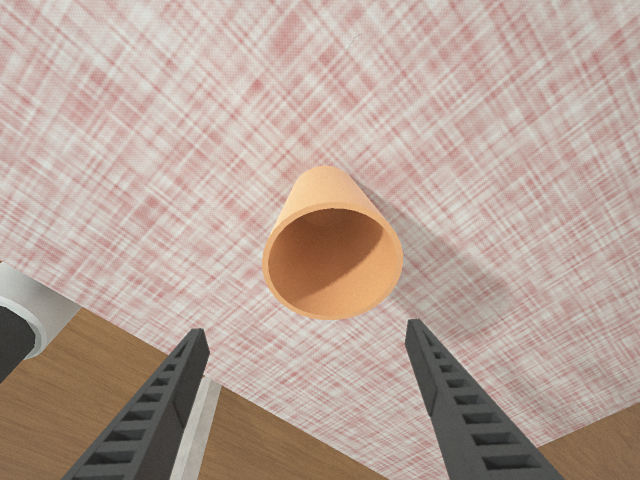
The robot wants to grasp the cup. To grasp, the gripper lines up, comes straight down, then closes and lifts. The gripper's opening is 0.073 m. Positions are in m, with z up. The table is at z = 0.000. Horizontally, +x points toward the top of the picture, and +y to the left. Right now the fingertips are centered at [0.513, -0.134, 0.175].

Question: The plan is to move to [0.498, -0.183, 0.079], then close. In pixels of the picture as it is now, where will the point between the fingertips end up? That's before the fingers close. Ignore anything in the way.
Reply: [383, 241]

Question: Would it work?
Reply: Yes

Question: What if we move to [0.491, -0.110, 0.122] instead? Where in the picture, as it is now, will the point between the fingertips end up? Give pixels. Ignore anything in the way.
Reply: [262, 293]

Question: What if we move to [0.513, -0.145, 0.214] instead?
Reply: [348, 442]
